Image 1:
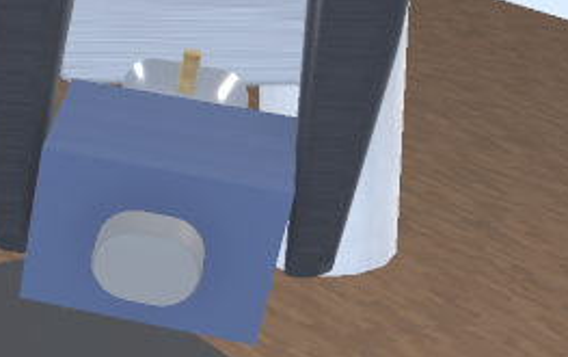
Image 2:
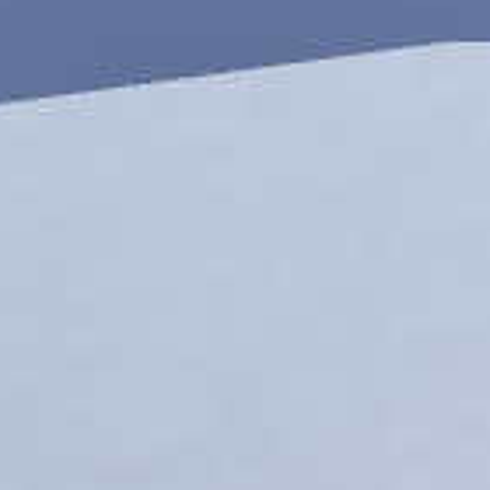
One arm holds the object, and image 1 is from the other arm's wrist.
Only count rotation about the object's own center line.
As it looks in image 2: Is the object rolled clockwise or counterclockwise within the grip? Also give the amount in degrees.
Counterclockwise, 7°
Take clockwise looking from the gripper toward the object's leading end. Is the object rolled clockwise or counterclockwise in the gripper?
Counterclockwise
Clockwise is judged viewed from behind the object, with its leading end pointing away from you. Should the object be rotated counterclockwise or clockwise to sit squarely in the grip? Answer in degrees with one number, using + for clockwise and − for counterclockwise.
7
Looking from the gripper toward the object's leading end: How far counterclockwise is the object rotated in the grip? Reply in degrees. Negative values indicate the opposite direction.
7
